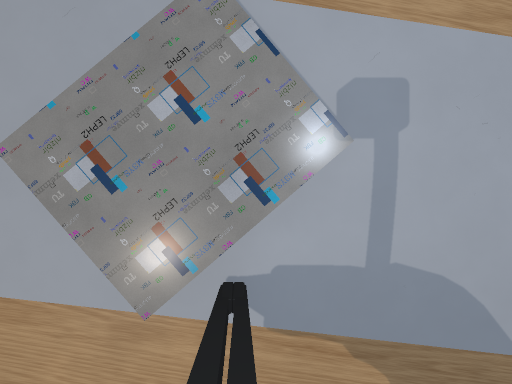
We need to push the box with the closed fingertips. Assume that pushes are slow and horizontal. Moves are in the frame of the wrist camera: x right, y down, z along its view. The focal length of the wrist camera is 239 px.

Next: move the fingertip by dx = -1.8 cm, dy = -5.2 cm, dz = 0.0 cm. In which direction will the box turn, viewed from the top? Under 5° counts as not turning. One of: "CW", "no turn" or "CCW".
no turn

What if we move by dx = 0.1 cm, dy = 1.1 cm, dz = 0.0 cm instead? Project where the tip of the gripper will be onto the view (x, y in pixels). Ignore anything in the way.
(234, 303)

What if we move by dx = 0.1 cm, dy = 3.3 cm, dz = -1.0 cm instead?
(233, 342)

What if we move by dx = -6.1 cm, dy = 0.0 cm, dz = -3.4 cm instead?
(124, 311)

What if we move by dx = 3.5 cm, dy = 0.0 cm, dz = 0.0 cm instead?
(282, 288)
